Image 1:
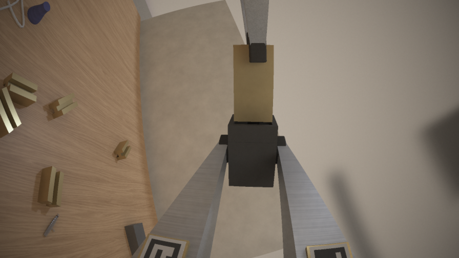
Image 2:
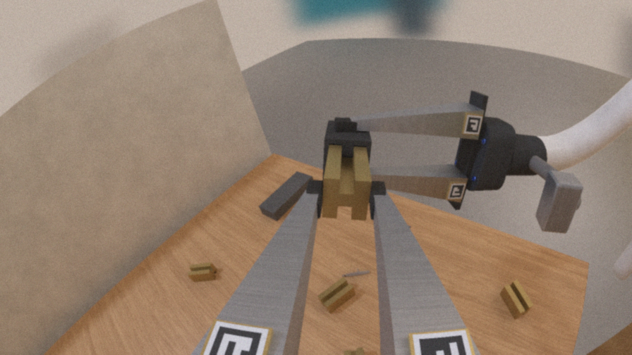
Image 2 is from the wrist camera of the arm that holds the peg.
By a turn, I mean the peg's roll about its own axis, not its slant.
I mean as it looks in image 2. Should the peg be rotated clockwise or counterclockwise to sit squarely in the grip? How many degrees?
4 deg counterclockwise
